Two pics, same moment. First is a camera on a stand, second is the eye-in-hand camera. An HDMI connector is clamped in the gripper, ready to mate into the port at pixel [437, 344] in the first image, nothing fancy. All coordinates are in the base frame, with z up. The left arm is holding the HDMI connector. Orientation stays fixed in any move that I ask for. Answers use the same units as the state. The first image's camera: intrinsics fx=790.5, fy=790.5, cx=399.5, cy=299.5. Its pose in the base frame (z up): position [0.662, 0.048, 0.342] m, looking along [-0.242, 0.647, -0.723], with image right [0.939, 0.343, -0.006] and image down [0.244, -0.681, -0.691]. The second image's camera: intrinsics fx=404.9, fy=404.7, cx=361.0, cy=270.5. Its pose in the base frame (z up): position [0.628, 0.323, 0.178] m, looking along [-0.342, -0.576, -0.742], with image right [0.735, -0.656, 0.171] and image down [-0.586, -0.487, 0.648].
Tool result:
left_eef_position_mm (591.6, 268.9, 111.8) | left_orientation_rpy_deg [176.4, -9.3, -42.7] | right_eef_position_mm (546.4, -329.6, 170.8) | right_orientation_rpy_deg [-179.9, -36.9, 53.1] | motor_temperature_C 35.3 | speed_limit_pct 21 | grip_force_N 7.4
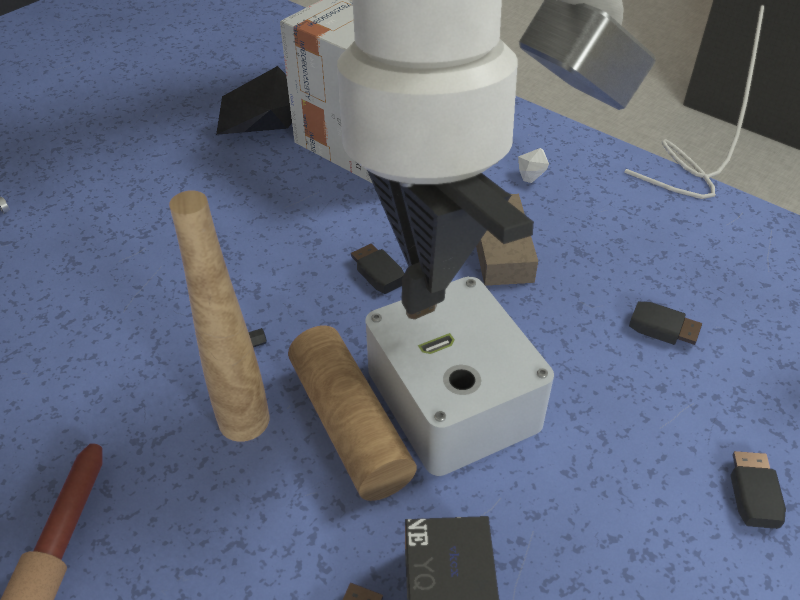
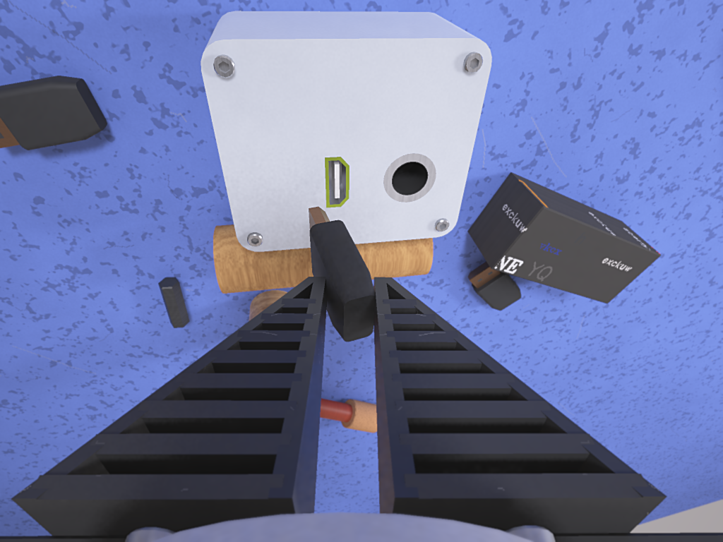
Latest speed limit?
21%
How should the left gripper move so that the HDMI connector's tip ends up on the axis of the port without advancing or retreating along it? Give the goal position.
(599.9, 266.6, 111.8)
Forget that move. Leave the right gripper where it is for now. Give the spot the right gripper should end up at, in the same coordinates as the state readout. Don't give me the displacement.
(546.4, -329.6, 170.8)
